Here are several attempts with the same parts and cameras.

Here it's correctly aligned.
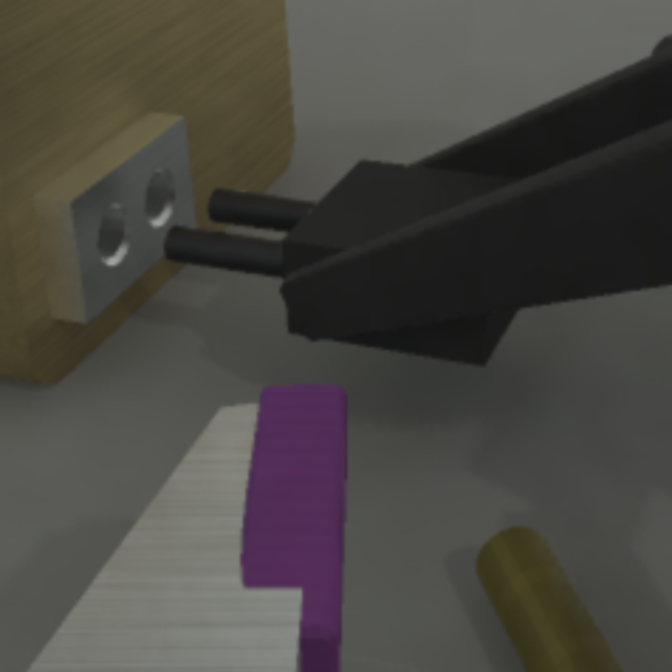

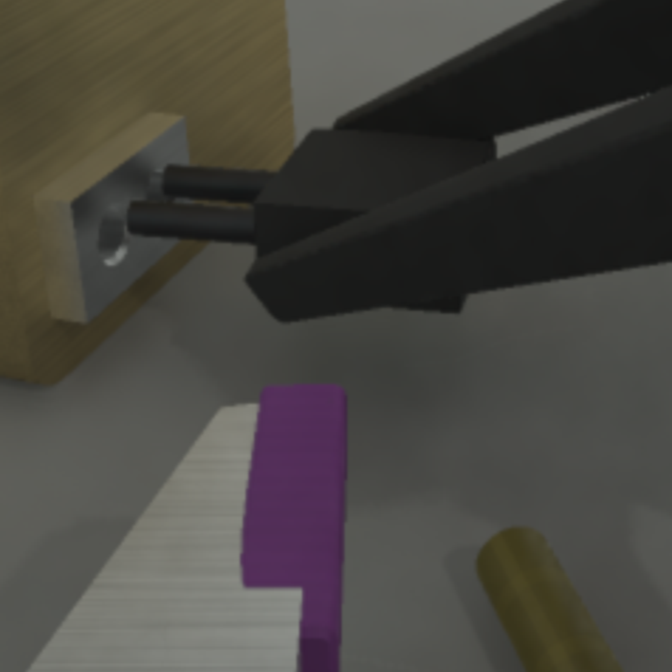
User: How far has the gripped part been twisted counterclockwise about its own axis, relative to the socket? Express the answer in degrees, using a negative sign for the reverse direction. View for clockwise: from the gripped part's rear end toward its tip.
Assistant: -1.1
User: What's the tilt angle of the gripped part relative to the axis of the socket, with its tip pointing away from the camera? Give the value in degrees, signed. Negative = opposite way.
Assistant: -6.5
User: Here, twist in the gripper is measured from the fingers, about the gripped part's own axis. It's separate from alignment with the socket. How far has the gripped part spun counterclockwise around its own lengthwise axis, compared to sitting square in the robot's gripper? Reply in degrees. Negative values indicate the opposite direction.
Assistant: -14.2
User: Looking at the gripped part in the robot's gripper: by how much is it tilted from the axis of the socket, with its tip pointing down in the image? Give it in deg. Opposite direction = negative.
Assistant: 3.6
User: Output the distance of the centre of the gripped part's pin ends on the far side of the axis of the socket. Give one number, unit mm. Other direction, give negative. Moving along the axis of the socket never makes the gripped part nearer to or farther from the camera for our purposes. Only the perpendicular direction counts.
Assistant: -2.2
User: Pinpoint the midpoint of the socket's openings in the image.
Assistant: (138, 215)
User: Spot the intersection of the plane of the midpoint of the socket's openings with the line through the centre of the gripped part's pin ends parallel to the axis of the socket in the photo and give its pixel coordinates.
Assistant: (133, 196)

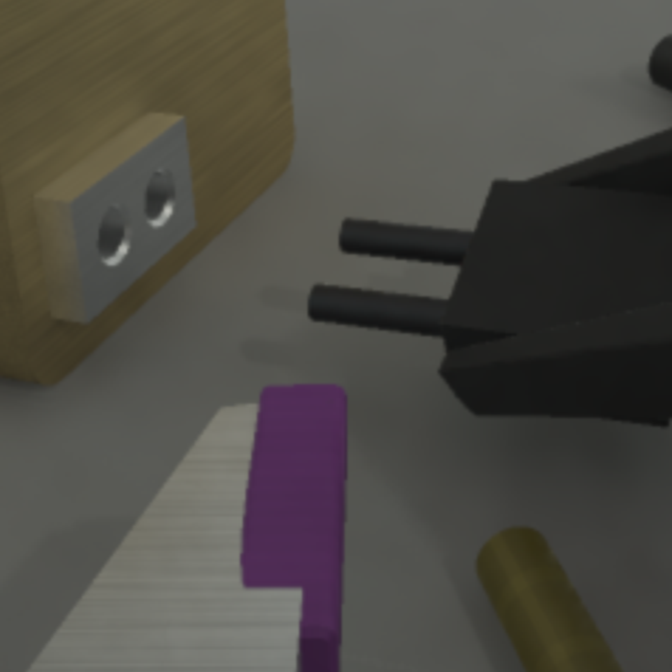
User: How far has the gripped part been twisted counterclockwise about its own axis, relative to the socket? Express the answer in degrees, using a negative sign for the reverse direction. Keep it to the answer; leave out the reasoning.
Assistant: 18.0
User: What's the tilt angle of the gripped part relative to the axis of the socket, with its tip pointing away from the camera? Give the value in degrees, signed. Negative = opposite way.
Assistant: -1.4
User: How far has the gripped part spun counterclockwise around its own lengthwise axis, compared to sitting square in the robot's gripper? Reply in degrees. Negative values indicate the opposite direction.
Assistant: -0.4
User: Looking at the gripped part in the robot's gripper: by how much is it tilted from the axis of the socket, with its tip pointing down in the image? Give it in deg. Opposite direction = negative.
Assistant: 1.7
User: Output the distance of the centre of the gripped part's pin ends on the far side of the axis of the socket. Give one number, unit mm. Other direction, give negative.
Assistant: -2.0
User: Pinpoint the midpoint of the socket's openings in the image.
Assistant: (138, 215)
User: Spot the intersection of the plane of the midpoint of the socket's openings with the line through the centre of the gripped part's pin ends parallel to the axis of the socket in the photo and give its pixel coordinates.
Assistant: (127, 237)

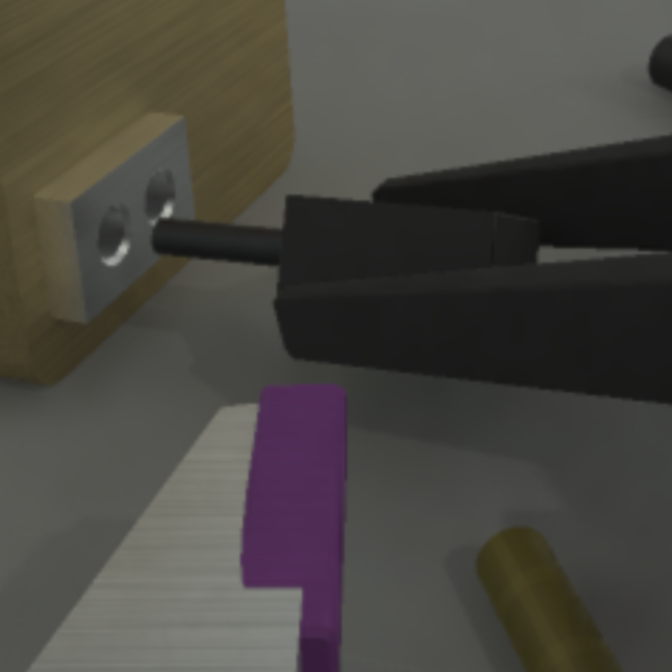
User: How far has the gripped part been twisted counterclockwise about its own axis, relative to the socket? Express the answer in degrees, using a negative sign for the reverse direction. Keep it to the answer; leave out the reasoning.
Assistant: -28.0
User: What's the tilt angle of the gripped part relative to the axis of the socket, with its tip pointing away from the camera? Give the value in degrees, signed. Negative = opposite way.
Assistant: -2.5
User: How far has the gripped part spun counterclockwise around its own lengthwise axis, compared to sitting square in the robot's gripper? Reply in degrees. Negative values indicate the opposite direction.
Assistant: -27.9
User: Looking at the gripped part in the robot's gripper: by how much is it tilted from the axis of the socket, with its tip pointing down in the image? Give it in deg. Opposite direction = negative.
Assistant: 2.6
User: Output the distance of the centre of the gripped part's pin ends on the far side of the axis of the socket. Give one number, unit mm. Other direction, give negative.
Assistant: -5.3
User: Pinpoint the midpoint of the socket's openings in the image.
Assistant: (138, 215)
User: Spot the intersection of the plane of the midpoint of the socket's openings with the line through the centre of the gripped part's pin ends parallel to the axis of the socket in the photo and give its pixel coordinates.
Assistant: (115, 227)

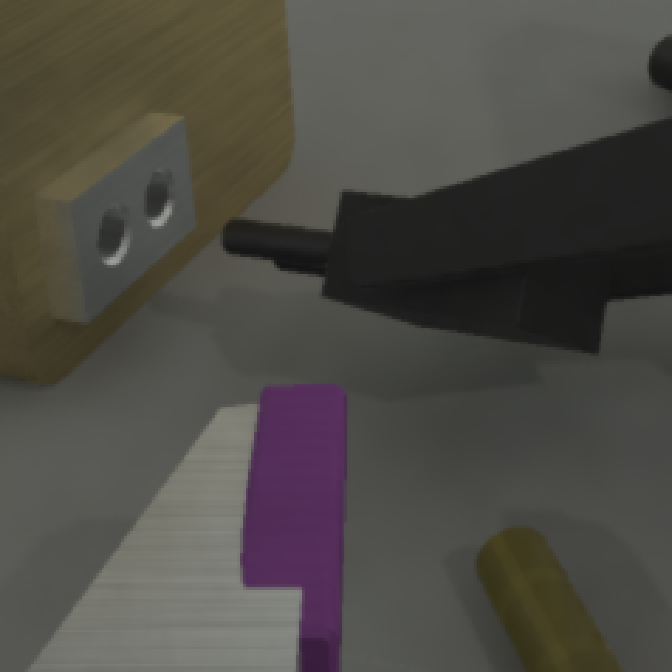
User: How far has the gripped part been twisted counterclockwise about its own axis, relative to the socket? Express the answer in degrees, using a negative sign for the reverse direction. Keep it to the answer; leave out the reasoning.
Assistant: -35.8
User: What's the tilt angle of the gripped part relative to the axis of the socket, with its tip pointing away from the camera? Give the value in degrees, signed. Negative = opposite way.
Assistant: 10.2
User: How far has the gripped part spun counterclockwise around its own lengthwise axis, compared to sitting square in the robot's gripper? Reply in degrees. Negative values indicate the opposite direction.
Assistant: -0.1
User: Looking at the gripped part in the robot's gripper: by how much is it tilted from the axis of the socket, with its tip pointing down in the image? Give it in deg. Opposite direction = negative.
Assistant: 0.7
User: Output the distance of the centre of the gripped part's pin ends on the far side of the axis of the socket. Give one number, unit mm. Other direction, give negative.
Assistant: 0.9
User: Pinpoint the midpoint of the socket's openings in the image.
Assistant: (138, 215)
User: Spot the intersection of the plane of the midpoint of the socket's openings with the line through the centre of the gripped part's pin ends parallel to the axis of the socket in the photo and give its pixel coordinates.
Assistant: (139, 227)

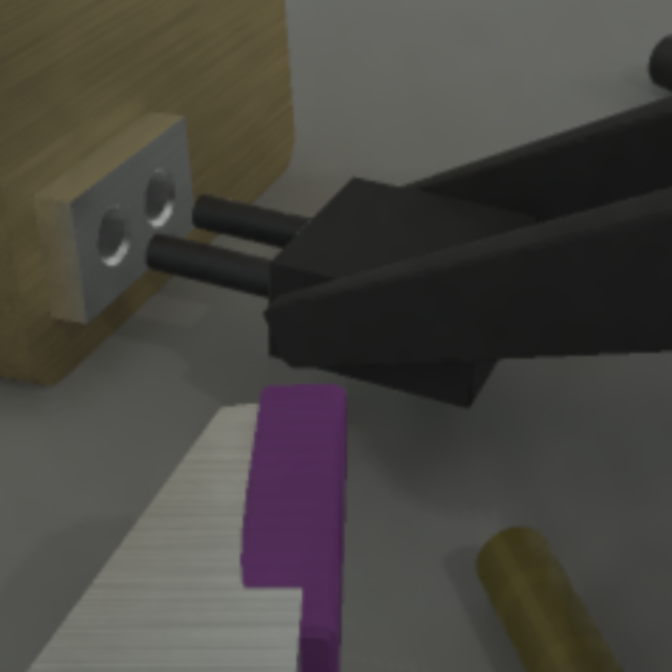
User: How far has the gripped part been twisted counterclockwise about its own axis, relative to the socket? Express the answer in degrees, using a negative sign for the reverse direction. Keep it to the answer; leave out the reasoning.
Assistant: 0.0
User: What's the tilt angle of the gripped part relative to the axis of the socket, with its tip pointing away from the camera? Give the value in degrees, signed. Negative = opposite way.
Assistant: -2.2
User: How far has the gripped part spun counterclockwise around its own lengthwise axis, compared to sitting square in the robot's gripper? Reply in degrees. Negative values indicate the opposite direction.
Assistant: 0.0
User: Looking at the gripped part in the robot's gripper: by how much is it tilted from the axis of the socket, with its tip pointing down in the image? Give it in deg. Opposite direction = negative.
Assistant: -4.5
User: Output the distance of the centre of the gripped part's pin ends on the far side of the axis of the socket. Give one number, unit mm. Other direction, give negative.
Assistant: -6.3
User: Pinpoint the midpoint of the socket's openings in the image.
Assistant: (138, 215)
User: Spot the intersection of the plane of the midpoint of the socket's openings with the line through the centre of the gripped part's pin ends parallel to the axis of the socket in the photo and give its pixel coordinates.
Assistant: (113, 220)

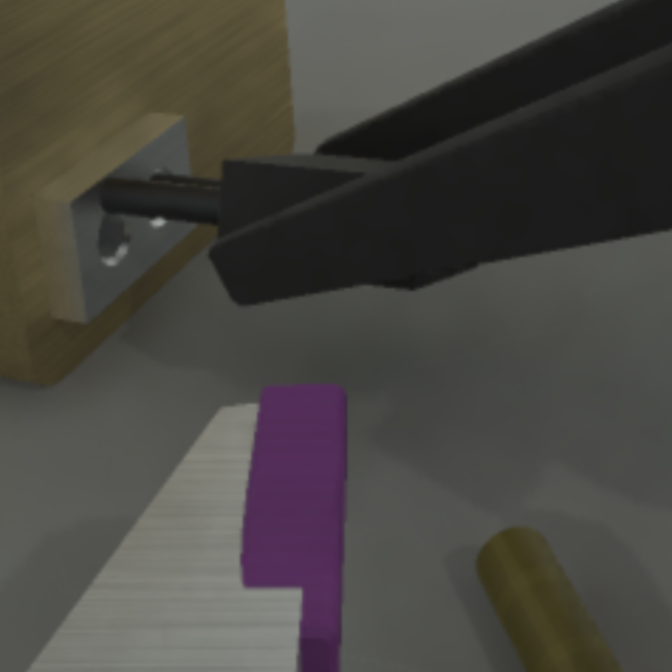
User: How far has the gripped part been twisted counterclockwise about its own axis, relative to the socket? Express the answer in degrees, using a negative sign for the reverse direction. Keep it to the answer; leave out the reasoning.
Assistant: -21.2
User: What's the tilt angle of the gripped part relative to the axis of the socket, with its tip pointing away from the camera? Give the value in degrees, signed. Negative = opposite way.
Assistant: -0.4
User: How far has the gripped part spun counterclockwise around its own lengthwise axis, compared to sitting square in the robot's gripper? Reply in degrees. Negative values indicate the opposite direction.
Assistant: -21.2
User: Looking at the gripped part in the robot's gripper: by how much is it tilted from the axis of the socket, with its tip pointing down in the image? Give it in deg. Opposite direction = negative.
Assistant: 1.6
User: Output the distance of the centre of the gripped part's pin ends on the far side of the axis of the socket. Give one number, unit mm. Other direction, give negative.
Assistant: -4.8
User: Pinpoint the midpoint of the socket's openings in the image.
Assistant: (138, 215)
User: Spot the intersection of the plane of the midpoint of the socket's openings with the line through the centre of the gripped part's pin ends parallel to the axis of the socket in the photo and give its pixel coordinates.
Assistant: (123, 191)

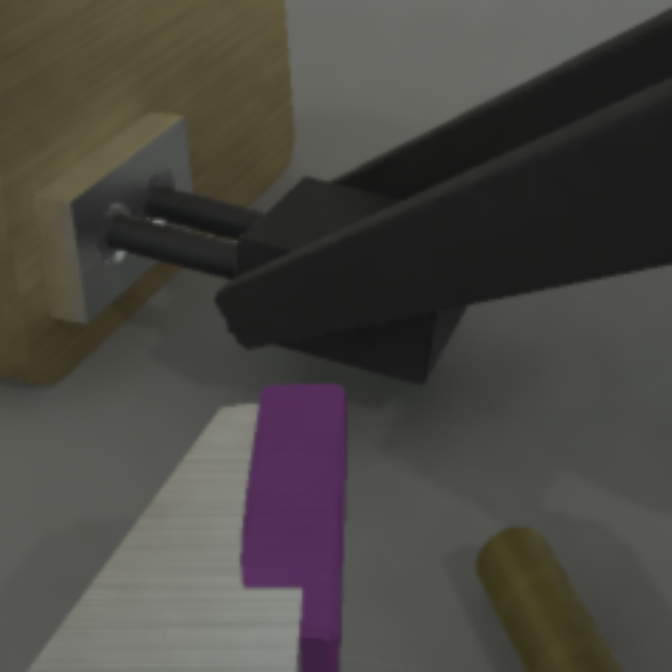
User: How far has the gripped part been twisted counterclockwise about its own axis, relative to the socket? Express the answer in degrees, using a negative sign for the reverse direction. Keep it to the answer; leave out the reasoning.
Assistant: -7.3
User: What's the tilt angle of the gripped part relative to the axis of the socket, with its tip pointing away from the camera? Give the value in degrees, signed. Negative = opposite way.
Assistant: -9.2
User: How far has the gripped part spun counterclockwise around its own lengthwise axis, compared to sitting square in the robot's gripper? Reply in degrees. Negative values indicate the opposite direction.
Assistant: -7.7
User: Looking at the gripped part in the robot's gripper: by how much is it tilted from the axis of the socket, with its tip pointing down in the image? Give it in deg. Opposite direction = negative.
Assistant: -6.0
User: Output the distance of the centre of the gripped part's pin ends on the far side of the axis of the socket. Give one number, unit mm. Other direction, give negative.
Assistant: -3.2
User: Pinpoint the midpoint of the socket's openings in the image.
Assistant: (138, 215)
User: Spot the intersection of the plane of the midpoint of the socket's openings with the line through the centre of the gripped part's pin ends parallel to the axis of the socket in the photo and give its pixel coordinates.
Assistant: (126, 214)
